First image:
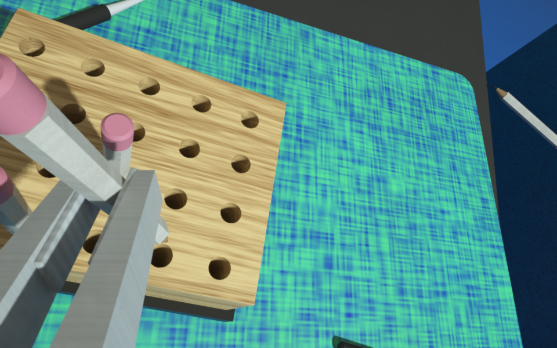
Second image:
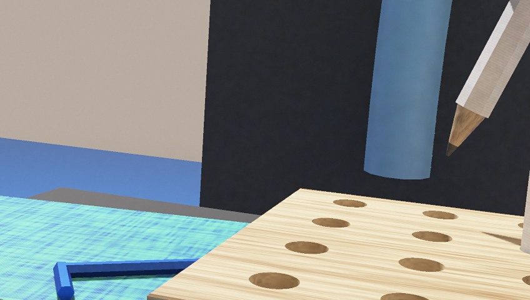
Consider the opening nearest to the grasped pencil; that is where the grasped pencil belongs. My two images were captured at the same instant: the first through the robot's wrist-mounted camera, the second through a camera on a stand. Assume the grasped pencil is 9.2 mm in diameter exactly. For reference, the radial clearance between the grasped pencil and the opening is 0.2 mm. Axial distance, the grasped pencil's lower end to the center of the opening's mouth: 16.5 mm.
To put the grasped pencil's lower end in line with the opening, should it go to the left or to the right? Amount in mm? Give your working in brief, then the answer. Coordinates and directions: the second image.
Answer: Bottom at [447, 155], opening at [440, 214]
Gap along the axis ≈ 16.5 mm
Pushed straight in, it lands at [440, 217]
Its miss has a component of 0.8 px to the right
Scale that way ≈ 3.87 px/mm
Offset = 0.8 / 3.87 = 0.2 mm
=> left, 0.2 mm

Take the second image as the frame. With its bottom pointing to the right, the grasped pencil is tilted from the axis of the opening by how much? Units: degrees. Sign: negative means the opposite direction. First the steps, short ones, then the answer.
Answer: Bottom at [447, 155]
30 mm back along its center line: [503, 50]
If it were straight, that would be at [459, 39]
The difference has a component of 45.3 px to the right
At about 4.09 px/mm, that's 45.3 / 4.09 = 11.1 mm
Its top leans asin(11.1 / 30) = 22° that way, so its bottom points to the left
=> -22

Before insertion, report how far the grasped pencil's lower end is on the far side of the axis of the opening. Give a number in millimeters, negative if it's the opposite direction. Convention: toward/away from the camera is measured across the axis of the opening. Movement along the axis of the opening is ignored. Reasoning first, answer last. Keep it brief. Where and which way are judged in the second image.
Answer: Bottom at [447, 155], opening at [440, 214]
Gap along the axis ≈ 16.5 mm
Pushed straight in, it lands at [440, 217]
Its miss has a component of 2.1 px nearer to the camera
Scale that way ≈ 0.82 px/mm
Offset = 2.1 / 0.82 = 2.6 mm
=> -2.6
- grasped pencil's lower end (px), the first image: [166, 241]
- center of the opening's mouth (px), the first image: [160, 255]
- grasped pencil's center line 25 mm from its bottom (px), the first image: [144, 222]
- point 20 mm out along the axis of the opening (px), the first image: [166, 246]
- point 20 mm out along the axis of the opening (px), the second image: [447, 141]
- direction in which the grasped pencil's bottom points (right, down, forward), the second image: [-0.42, 0.88, 0.22]
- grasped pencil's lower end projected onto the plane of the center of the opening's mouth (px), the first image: [161, 249]
